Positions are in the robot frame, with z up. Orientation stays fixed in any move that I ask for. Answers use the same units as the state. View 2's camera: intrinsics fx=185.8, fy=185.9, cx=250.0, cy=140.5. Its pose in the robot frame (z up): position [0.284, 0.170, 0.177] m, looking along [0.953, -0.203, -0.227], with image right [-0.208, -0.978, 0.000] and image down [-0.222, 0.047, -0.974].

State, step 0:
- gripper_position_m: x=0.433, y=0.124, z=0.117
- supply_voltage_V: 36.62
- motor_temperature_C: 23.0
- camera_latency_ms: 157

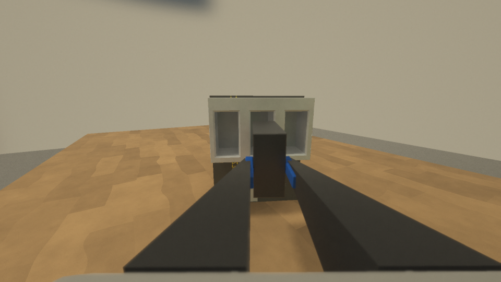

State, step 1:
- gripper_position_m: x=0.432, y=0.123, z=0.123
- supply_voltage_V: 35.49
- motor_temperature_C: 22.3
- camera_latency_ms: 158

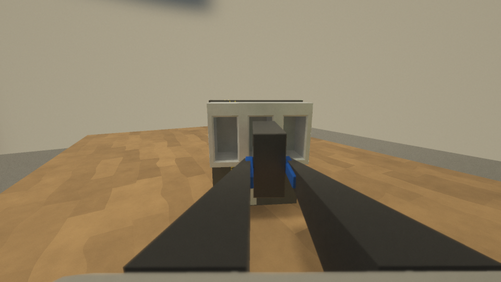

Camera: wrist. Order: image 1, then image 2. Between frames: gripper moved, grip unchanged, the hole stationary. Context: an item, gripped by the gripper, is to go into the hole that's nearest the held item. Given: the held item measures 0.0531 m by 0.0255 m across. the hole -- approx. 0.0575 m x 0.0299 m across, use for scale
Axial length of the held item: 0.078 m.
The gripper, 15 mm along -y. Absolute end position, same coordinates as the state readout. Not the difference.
x=0.432, y=0.108, z=0.123
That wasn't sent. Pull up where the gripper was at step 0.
x=0.433, y=0.124, z=0.117
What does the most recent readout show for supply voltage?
35.49 V
